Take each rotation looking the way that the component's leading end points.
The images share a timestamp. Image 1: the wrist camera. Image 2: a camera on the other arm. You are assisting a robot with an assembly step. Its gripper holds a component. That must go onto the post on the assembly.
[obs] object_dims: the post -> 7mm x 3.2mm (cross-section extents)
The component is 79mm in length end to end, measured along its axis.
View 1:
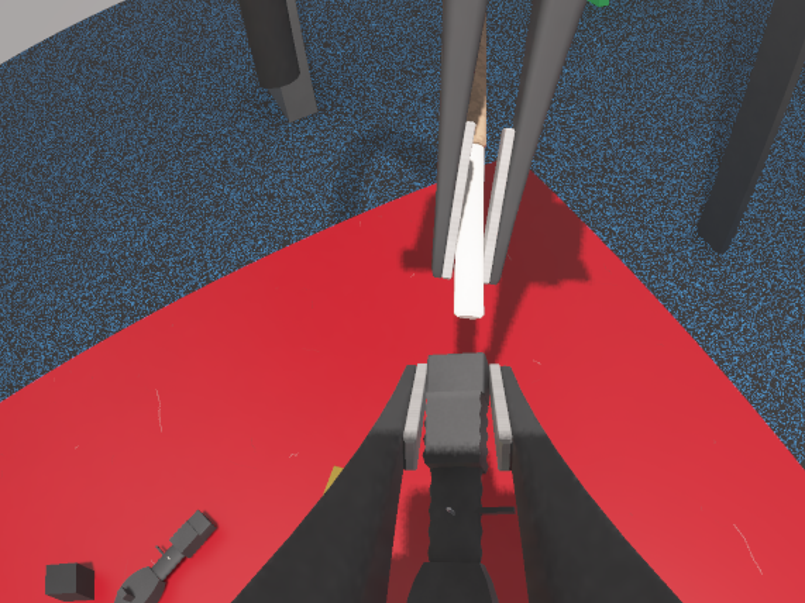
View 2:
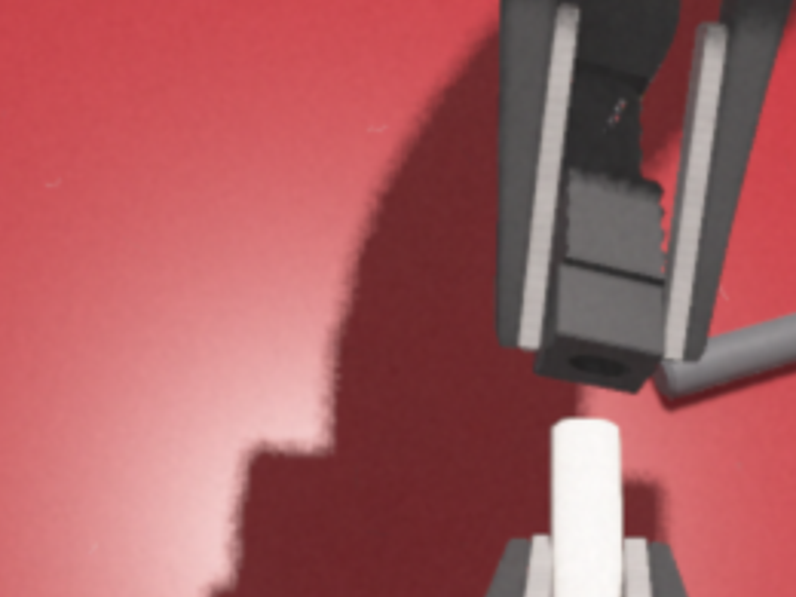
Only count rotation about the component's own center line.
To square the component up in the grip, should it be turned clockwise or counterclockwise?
Clockwise
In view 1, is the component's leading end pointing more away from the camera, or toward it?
Away
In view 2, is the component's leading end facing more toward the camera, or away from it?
Toward
